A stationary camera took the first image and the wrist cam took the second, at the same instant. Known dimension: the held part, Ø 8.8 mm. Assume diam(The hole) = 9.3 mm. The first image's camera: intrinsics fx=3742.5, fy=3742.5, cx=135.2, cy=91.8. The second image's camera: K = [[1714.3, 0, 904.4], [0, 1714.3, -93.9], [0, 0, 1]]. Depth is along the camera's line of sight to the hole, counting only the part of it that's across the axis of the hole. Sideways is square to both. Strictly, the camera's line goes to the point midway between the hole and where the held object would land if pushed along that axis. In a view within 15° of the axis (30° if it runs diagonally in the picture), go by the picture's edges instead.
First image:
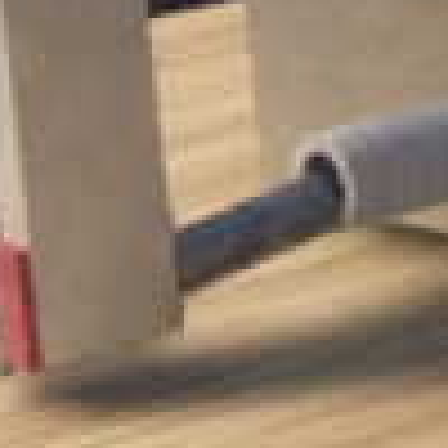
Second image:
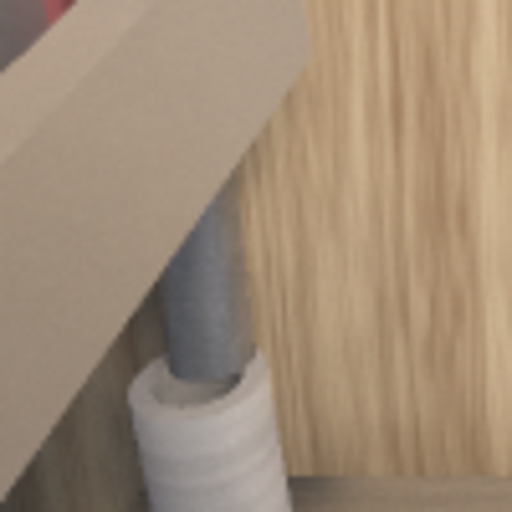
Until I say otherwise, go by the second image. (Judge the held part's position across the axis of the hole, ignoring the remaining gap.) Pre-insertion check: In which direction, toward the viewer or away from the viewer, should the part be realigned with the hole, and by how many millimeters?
Toward the viewer, 2.0 mm

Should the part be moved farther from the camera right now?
No

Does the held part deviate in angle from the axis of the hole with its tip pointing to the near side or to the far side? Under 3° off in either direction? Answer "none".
Near side

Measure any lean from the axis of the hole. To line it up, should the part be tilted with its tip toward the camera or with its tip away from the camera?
Tilt it 6° with its tip away from the camera.

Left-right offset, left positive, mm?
-1.7 mm

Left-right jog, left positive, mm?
1.7 mm
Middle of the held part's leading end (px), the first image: (317, 203)
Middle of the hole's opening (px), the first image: (323, 185)
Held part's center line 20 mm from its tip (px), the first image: (201, 253)
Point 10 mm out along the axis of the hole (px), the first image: (264, 201)
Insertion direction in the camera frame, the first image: [0.81, -0.20, 0.55]
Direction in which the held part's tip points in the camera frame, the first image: [0.79, -0.32, 0.52]
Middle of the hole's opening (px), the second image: (198, 380)
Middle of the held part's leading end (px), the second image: (212, 360)
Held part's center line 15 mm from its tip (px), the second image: (197, 233)
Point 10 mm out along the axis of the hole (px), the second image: (183, 301)
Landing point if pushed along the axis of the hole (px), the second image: (213, 365)
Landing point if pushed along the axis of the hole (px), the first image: (321, 202)

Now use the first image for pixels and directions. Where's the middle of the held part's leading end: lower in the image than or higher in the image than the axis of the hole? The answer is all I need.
Lower

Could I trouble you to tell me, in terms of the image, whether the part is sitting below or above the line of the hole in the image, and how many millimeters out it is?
Below, 2.2 mm
